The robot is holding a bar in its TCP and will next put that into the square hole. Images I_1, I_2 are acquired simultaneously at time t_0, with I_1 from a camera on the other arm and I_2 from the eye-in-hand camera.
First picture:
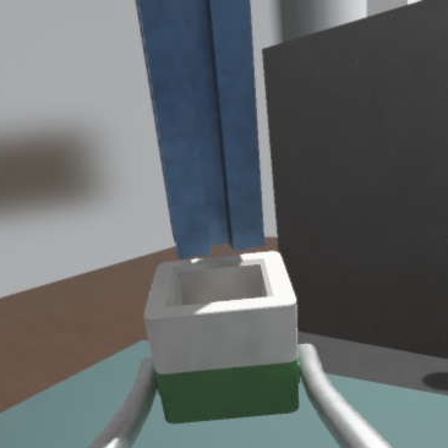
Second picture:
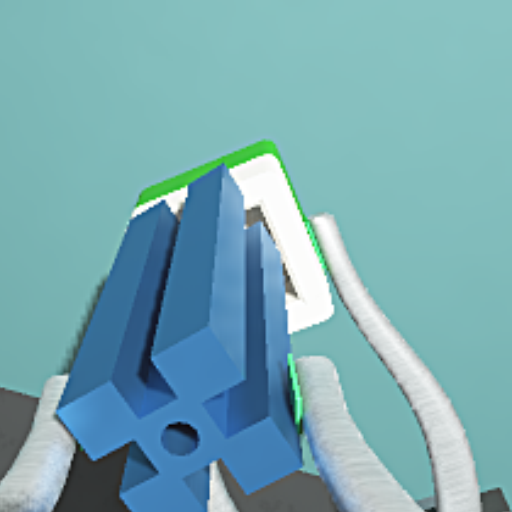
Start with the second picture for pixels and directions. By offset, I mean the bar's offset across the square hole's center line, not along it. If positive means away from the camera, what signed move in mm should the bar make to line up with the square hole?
+14.2 mm
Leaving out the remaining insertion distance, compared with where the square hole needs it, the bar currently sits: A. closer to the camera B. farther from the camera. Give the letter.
A
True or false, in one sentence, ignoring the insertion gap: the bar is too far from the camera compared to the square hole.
False, it is not too far from the camera.
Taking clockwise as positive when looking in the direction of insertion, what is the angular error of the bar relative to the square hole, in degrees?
-9°
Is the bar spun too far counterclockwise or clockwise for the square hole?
Counterclockwise
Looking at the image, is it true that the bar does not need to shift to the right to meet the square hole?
No
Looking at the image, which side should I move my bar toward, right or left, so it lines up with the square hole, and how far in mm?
Right, 7.5 mm
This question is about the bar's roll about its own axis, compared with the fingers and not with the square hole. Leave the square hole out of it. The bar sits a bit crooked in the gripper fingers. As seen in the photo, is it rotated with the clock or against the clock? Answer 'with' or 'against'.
against
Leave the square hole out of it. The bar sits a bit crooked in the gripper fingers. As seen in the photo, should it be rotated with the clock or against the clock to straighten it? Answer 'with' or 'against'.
with
